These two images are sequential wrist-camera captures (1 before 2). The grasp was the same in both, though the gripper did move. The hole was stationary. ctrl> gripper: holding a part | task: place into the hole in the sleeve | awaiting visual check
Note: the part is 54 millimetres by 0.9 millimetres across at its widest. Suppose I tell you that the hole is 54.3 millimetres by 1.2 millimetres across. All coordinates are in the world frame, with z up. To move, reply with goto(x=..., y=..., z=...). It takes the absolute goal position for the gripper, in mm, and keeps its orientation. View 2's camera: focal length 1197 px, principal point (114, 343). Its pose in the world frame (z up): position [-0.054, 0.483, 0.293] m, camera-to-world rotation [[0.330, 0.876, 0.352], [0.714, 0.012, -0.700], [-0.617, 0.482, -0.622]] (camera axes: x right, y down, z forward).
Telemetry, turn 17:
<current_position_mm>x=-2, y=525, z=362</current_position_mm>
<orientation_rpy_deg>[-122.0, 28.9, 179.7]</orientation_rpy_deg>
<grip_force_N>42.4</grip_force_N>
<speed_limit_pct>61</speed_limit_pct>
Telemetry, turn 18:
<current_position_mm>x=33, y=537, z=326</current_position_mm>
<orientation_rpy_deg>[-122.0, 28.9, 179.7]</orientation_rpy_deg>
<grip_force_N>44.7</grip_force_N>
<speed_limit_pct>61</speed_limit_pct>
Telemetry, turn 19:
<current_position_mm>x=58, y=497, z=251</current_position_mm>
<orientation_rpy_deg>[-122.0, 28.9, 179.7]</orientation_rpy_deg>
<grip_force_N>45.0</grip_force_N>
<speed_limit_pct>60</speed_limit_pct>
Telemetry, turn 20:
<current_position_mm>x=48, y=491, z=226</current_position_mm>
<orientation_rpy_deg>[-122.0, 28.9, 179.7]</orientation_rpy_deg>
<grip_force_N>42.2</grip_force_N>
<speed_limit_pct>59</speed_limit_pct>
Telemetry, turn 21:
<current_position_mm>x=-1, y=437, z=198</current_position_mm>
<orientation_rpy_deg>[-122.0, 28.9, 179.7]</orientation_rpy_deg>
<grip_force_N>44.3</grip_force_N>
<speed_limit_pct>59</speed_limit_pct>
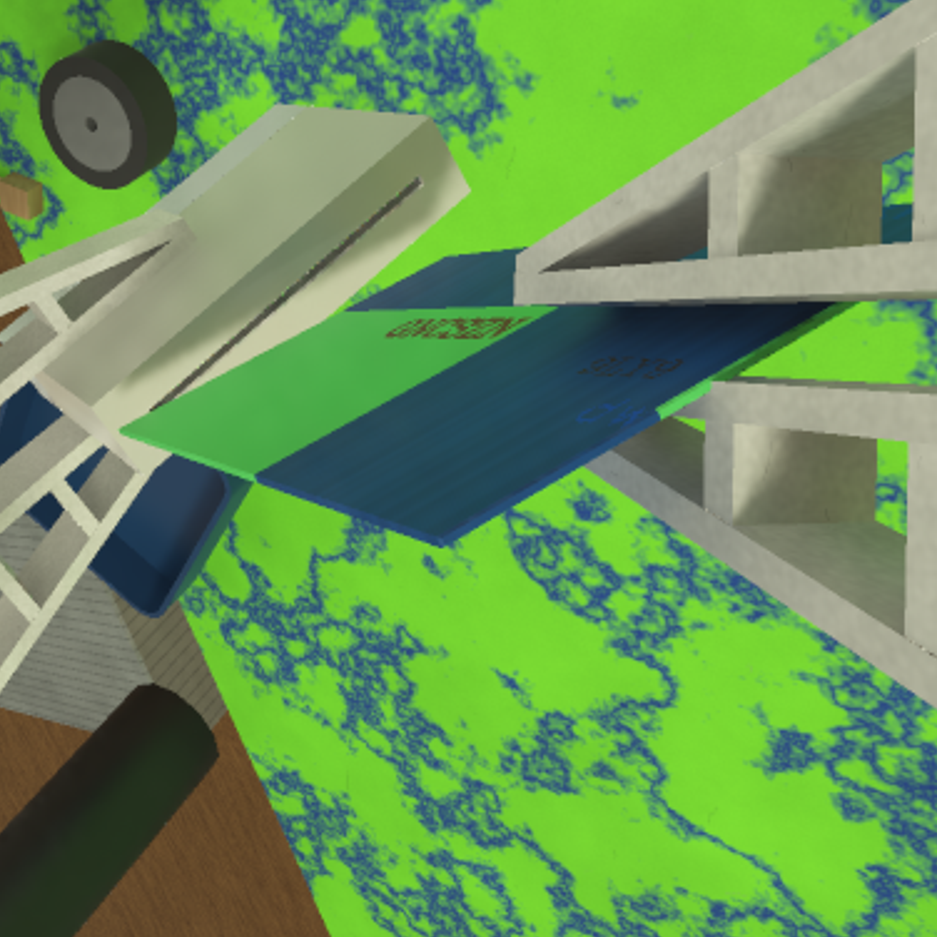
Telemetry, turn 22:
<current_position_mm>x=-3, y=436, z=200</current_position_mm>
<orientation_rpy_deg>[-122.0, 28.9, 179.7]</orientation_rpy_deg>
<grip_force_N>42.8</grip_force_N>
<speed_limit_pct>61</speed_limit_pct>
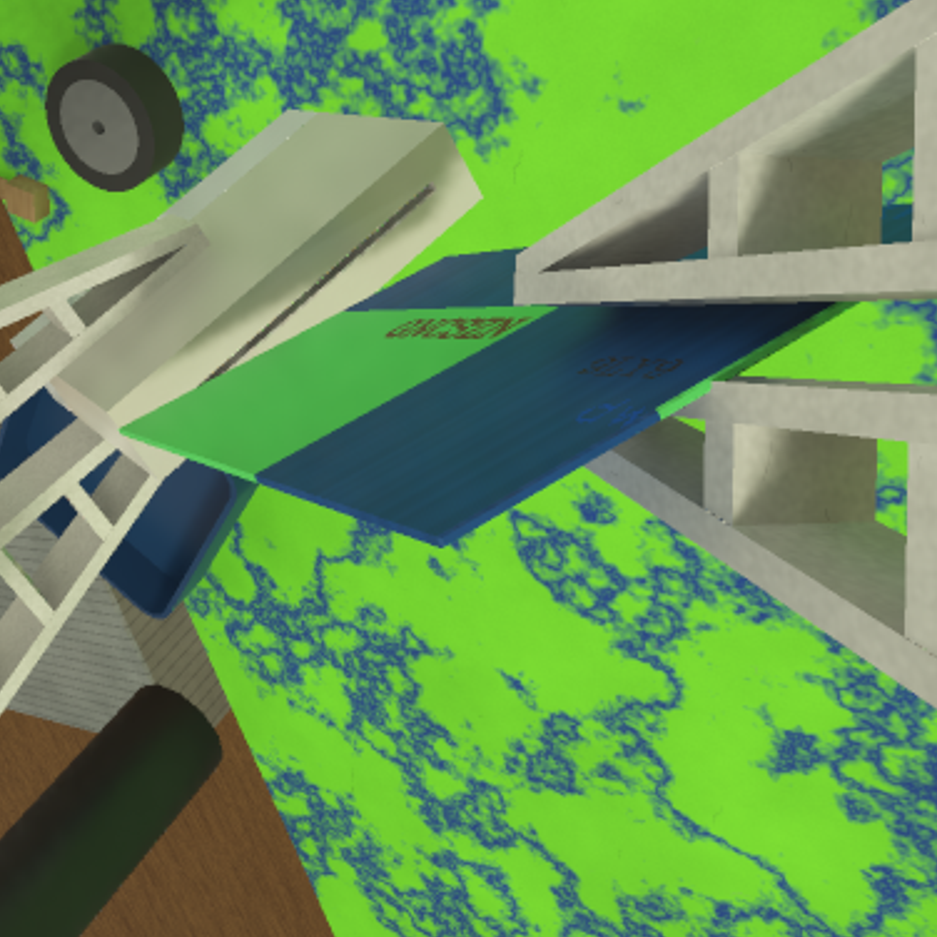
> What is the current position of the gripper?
x=-3, y=436, z=200
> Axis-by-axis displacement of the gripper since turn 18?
x=-36, y=-101, z=-126
